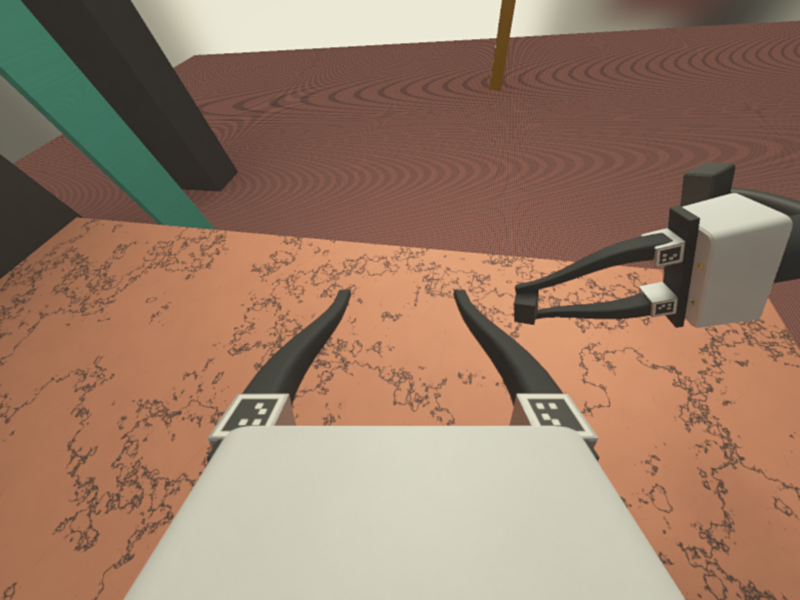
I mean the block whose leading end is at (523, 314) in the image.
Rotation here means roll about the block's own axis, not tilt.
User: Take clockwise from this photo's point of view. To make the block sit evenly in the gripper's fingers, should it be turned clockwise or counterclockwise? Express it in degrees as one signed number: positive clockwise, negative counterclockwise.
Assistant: -9.5
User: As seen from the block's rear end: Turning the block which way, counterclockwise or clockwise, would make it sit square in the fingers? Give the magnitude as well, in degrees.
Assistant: 9.5° clockwise
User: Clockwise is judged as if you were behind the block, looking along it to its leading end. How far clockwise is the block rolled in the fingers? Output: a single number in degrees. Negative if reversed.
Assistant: -9.5
